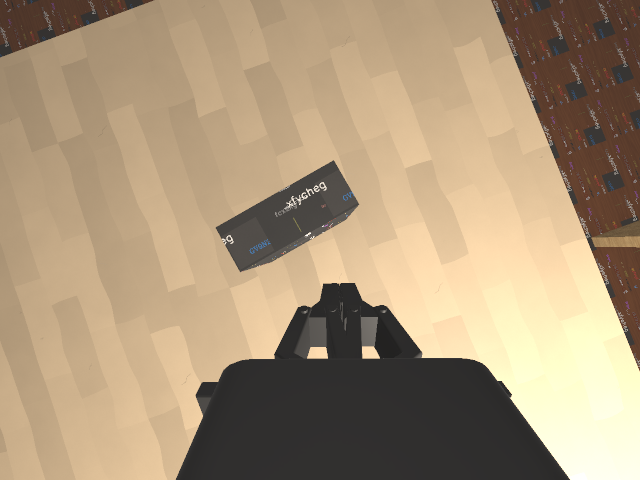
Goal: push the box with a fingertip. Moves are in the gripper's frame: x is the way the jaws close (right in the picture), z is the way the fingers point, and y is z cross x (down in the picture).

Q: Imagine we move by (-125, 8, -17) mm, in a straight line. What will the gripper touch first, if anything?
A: Nothing

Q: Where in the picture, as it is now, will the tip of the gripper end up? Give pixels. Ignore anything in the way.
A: (139, 326)

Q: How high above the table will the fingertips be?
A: 45 mm
